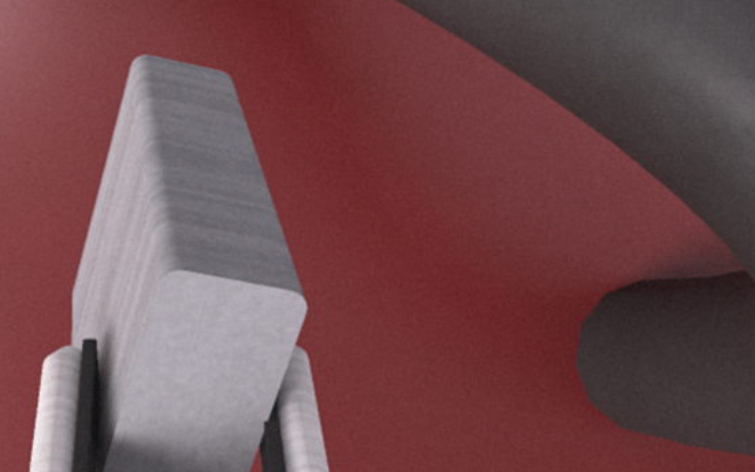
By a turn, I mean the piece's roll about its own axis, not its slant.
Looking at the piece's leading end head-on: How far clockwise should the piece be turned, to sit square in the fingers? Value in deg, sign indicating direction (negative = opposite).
16

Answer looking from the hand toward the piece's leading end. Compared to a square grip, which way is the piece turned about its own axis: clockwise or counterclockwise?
clockwise

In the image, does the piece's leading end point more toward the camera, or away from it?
away

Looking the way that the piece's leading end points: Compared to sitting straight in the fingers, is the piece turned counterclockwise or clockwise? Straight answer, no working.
clockwise
